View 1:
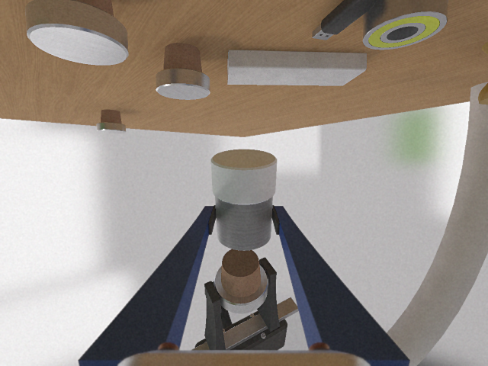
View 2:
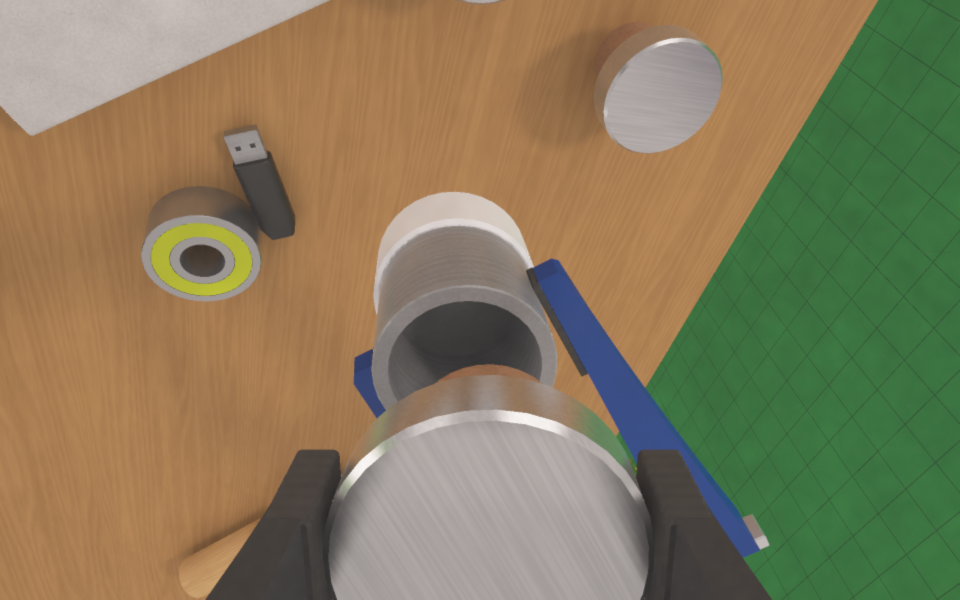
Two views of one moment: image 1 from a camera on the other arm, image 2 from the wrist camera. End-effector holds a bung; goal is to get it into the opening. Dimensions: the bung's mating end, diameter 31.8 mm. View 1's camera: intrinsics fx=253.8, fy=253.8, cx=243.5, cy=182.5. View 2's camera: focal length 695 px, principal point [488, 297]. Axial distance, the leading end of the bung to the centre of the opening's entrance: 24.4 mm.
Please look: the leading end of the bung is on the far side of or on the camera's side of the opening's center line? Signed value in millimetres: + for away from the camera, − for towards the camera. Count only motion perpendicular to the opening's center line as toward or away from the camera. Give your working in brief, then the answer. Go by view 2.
View 2: leading end at [488, 437], opening at [465, 370]
View 1: leading end at [240, 261], opening at [243, 233]
Let g be the gap along the axis, d the offset away from view 2's camera, and s the offset to the right in view 2
s ≈ 2.7 mm
In view 2 it looks 12.5 mm out along the axis: 0.53 g + 0.85 d - 0.01 s = 12.5
In view 1 it looks 20.4 mm out along the axis: 0.83 g + 0.52 d + 0.2 s = 20.4
Solving: g = 24.1 mm, d = -0.3 mm
=> -0.3
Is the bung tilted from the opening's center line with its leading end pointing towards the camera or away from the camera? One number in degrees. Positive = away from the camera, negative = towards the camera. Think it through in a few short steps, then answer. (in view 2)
If it were straight, the bung would be seen about 38° from end-on
It's seen about 29° from end-on
Its tail end leans 38 - 29 = 9° towards the camera, so its leading end points away from the camera
=> 9
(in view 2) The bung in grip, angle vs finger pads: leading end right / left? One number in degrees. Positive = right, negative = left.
0
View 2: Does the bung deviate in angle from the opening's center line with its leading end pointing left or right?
Right
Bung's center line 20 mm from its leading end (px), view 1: [241, 277]
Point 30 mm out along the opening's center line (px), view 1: [243, 266]
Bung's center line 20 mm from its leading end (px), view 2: [488, 501]
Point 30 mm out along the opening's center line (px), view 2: [476, 462]
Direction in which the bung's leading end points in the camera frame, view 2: [0.00, -0.30, 0.96]
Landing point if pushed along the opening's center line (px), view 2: [477, 366]
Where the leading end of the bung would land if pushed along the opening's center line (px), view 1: [240, 234]
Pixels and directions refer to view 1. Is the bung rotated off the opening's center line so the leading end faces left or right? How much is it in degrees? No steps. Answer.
1° left
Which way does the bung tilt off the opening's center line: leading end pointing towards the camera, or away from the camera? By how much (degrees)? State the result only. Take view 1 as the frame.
10° towards
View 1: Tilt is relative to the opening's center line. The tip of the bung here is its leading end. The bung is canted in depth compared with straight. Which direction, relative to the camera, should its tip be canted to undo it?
Away from the camera
